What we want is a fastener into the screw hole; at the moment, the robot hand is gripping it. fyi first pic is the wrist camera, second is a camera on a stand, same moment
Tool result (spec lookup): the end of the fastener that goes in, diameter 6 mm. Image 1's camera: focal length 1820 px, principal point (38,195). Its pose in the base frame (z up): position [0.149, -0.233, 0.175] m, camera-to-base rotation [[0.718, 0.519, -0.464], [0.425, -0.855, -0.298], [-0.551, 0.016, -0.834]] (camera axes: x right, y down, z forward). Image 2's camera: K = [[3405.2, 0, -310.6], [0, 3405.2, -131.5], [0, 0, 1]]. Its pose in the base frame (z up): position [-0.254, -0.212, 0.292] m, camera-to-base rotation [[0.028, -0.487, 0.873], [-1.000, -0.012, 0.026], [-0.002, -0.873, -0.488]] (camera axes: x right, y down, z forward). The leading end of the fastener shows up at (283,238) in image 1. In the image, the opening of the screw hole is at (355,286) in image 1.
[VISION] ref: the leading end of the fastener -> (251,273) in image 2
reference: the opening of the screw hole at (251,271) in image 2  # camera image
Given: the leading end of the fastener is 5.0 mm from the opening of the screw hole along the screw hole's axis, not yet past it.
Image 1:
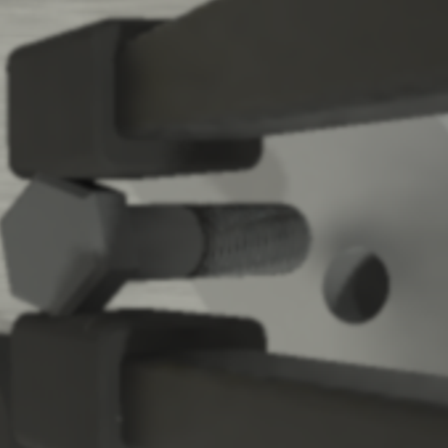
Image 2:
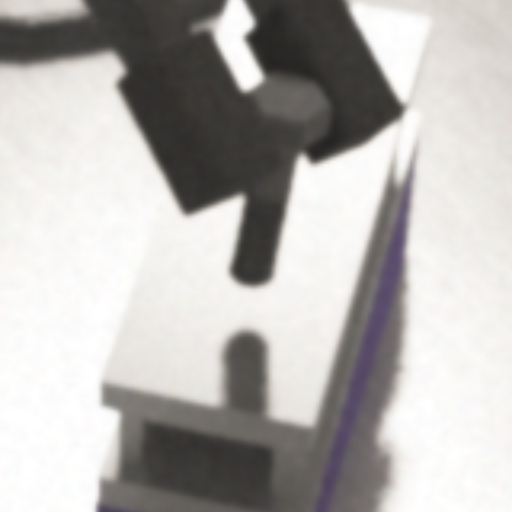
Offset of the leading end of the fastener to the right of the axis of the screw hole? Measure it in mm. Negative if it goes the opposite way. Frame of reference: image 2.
0.0

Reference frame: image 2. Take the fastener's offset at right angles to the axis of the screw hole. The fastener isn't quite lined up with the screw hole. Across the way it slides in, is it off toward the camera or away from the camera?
toward

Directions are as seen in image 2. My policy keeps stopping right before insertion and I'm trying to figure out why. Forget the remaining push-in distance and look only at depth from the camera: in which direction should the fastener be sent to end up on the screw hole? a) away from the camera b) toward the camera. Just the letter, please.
a

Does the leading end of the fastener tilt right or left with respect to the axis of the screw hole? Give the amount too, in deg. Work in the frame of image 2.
left, 6°

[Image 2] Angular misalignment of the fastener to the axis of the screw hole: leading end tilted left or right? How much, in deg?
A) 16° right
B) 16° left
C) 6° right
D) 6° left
D

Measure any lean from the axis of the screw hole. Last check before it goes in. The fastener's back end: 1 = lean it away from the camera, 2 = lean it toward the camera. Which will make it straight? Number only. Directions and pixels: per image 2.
2

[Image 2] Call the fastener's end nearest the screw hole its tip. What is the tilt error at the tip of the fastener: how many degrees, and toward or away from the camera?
3° toward the camera
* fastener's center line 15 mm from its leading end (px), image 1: (171,241)
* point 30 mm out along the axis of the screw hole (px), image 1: (138,252)
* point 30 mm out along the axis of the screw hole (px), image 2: (261,97)
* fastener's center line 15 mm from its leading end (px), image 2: (270,184)
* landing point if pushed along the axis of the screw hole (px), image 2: (249,301)
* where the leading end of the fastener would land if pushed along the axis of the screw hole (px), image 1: (315,244)

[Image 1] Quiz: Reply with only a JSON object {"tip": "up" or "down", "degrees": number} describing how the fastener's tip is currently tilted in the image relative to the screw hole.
{"tip": "up", "degrees": 7}

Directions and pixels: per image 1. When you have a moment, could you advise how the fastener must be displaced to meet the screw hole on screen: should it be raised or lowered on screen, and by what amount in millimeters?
Lowered, 2.9 mm
